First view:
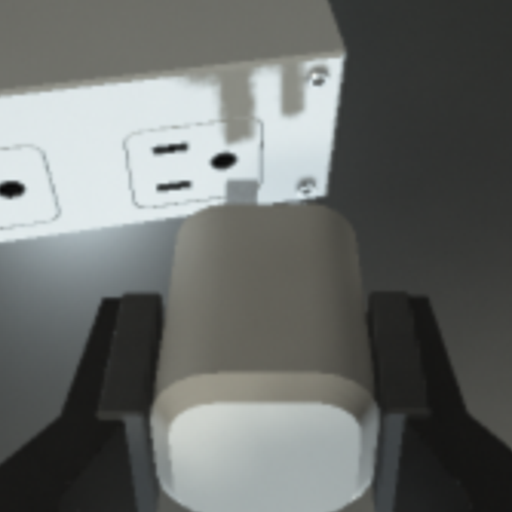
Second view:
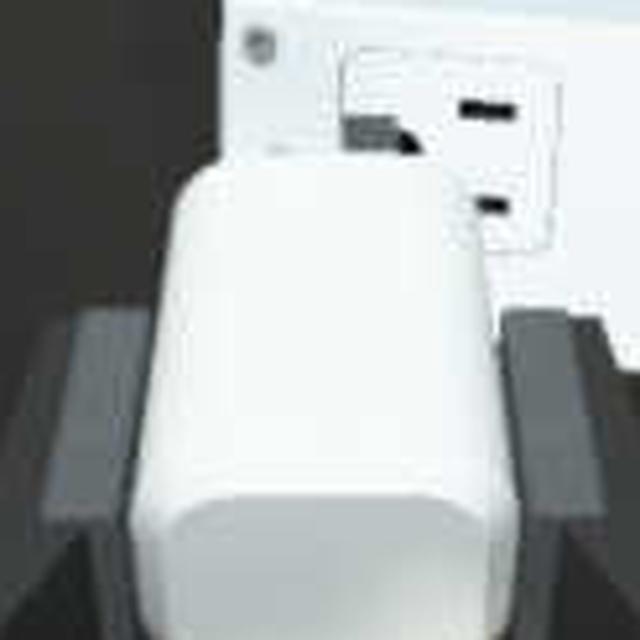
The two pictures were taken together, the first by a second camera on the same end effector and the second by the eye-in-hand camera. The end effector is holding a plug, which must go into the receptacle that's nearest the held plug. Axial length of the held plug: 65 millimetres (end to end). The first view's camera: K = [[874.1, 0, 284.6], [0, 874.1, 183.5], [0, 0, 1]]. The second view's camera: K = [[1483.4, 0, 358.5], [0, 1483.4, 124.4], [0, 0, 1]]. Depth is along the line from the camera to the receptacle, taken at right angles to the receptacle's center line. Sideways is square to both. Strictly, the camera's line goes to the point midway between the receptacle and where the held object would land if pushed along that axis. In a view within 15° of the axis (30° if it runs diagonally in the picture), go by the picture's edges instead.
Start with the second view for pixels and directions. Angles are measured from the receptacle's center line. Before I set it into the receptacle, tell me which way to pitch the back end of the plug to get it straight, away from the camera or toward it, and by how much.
Toward the camera by 12°

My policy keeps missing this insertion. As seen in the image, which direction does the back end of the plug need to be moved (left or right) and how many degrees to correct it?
Left, 18 degrees

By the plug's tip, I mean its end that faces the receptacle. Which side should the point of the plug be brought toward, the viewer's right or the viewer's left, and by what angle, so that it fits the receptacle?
The viewer's right, 18°

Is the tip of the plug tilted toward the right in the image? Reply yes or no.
no

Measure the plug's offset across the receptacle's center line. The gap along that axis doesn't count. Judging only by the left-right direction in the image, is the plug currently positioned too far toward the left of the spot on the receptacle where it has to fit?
Yes
